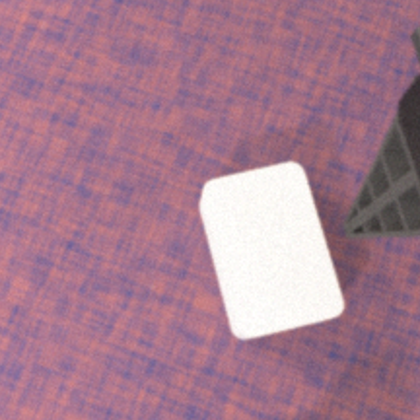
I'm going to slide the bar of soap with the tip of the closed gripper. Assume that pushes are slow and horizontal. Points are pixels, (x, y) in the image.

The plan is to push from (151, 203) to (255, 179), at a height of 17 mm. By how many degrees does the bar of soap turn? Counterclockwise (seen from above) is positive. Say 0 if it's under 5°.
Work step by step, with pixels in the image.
In the image, it goes mostly right.
The center of mass is at (267, 252).
The push's line passes above the center of mass.
Pushing right, above the center of mass, turns it clockwise.
Answer: -29
